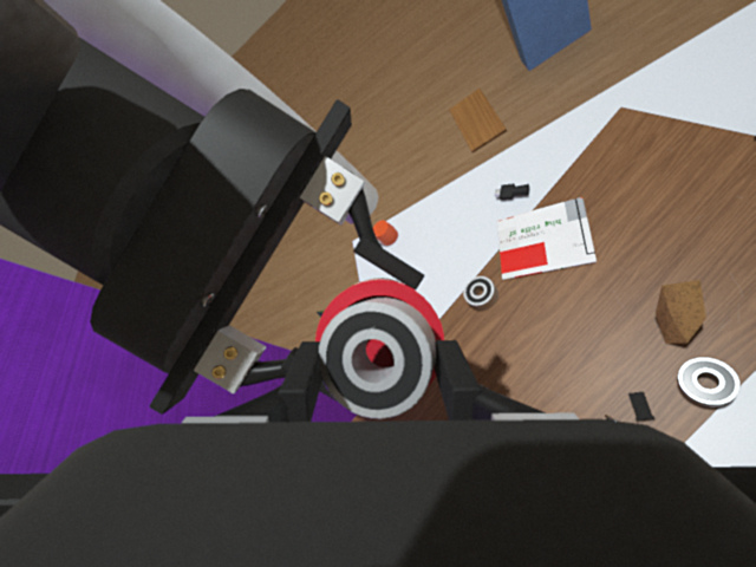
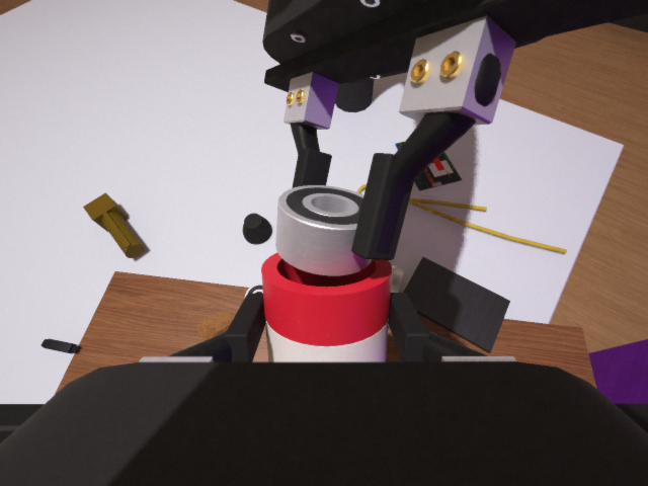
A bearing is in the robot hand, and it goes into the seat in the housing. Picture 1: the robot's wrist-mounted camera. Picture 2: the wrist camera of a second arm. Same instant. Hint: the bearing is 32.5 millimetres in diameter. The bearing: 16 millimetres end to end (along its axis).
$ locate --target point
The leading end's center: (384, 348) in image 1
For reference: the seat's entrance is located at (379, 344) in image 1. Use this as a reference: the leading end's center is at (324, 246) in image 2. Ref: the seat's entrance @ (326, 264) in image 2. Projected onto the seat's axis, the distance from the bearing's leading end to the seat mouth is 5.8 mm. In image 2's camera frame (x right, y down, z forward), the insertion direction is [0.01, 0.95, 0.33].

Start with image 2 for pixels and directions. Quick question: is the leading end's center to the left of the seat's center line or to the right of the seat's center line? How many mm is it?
0.6 mm left

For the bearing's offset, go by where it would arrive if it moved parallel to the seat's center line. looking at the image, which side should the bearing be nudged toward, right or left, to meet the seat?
right

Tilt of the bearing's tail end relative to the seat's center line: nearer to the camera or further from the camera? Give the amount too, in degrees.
11° nearer

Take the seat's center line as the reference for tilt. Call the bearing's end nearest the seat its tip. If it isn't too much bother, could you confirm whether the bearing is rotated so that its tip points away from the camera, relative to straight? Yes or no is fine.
Yes

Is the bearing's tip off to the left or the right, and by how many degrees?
The left, 8°

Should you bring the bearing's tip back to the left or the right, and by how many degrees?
The right, 8°

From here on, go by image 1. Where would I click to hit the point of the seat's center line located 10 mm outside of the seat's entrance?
(380, 351)

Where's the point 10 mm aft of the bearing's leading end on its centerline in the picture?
(377, 356)

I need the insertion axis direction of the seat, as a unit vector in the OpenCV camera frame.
[0.00, -0.03, 1.00]

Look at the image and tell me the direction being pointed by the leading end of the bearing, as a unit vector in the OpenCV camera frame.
[0.23, -0.04, 0.97]

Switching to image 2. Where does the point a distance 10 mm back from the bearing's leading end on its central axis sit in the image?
(328, 220)

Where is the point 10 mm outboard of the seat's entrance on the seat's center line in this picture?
(326, 235)

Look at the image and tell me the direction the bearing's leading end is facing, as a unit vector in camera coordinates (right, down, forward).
[-0.12, 0.86, 0.50]

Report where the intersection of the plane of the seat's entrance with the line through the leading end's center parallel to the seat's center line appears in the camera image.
(324, 262)

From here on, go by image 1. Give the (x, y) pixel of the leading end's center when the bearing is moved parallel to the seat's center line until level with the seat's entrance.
(384, 345)
